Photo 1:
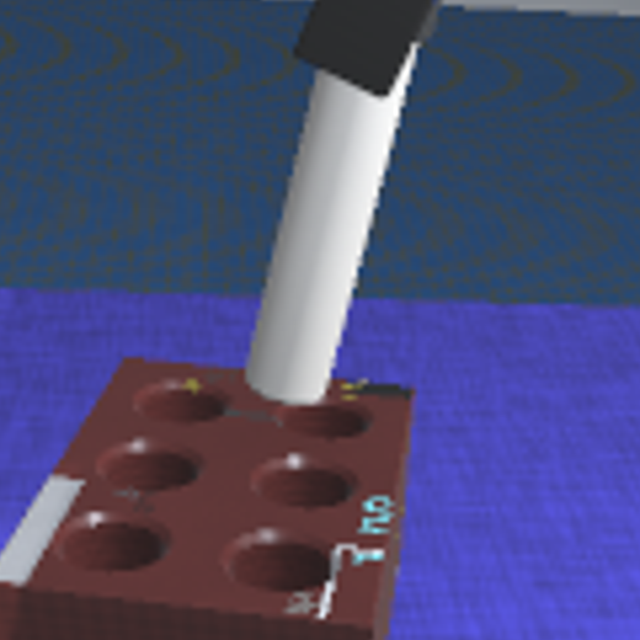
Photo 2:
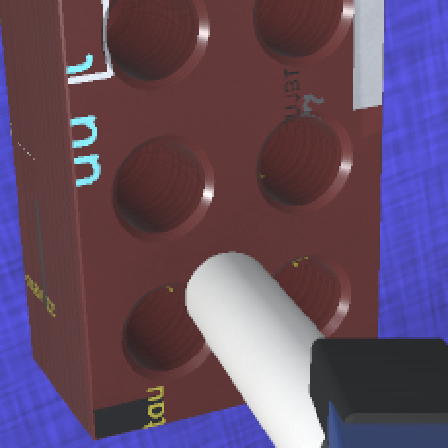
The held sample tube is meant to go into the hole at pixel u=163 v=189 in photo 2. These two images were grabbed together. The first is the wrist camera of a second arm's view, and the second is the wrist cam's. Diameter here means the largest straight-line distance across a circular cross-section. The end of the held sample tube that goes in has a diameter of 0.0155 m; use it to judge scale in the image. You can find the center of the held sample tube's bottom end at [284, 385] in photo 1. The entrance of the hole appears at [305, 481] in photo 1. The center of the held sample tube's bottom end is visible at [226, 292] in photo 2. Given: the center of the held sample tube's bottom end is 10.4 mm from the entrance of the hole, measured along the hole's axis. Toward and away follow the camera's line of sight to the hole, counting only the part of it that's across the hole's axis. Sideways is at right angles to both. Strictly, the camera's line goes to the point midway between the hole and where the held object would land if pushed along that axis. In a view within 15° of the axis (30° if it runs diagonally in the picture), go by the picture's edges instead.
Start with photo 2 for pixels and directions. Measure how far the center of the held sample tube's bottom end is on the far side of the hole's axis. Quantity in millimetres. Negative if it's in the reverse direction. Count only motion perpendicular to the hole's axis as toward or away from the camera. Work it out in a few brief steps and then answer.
Photo 2: leading end at [226, 292], hole at [163, 189]
Photo 1: leading end at [284, 385], hole at [305, 481]
Let g be the gap along the axis, d the offset away from photo 2's camera, and s the offset downward in photo 2
s ≈ 7.2 mm
In photo 2 it looks 19.8 mm out along the axis: 0.48 g + 0.88 d - 0.03 s = 19.8
In photo 1 it looks 17.5 mm out along the axis: 0.89 g + 0.36 d + 0.29 s = 17.5
Solving: g = 10.4 mm, d = 17.1 mm
Answer: 17.1
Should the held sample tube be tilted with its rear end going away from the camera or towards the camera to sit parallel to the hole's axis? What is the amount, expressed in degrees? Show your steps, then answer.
If it were straight, the held sample tube would be seen about 34° from end-on
It's seen about 25° from end-on
Its rear end leans 34 - 25 = 9° towards the camera, so its leading end points away from the camera
Answer: Away, 9°
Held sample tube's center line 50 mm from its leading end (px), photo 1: [346, 139]
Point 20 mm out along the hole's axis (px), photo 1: [311, 379]
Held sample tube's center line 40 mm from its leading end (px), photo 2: [296, 383]
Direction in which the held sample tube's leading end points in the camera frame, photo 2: [-0.18, -0.33, 0.93]
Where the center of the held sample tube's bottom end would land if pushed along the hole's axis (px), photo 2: [202, 272]
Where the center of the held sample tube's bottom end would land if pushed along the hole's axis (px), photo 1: [281, 436]
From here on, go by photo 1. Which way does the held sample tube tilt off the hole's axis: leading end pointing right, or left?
Left
